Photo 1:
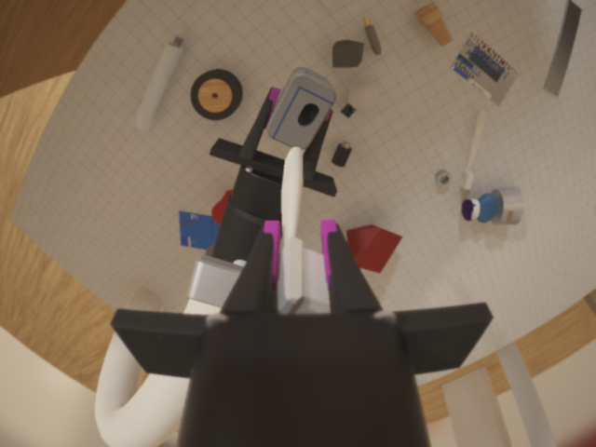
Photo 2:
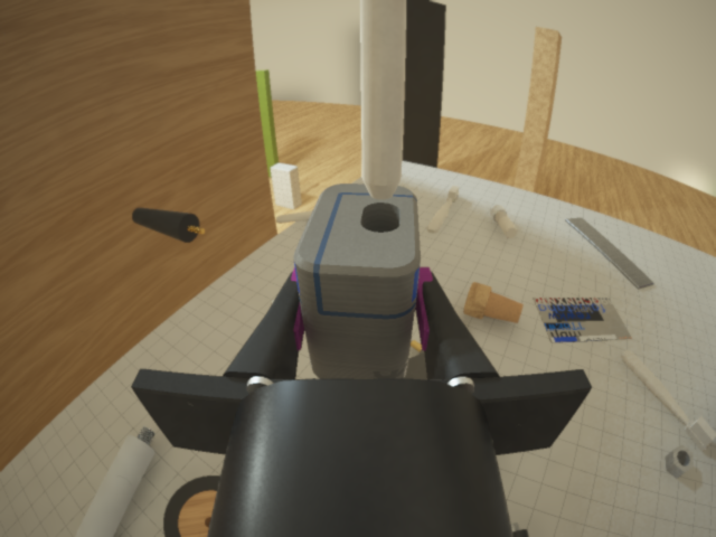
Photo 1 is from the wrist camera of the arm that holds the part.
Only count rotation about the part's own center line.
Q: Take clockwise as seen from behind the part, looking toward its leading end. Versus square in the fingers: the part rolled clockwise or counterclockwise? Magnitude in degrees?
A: Clockwise, 28°

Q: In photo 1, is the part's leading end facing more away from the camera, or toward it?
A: Away
